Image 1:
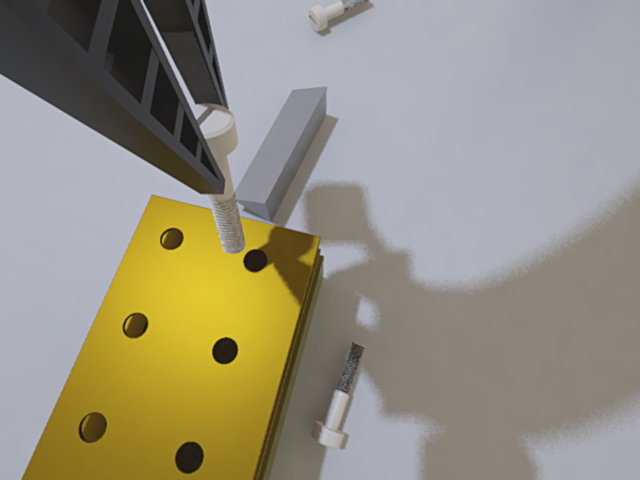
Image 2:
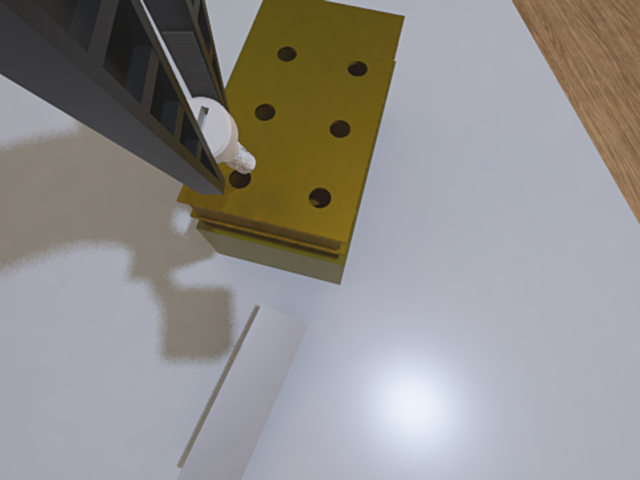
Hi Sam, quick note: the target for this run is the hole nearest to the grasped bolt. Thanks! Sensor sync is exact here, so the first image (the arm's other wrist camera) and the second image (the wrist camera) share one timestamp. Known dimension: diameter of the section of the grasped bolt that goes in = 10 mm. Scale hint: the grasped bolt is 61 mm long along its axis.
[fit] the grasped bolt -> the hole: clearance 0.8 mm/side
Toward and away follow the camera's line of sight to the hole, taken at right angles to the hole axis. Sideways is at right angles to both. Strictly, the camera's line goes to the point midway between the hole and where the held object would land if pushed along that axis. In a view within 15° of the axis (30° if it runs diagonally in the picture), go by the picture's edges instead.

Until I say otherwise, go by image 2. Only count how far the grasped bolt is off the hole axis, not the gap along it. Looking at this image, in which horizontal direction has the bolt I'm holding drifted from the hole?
To the right.
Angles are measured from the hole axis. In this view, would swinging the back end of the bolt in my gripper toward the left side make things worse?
Yes
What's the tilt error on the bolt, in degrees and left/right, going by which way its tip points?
9° right
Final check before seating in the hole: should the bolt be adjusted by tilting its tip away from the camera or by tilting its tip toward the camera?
It should be adjusted by tilting its tip 19° toward the camera.
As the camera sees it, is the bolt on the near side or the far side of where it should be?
the near side
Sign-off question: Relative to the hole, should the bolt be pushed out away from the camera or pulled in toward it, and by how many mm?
Out away from the camera, 3.7 mm
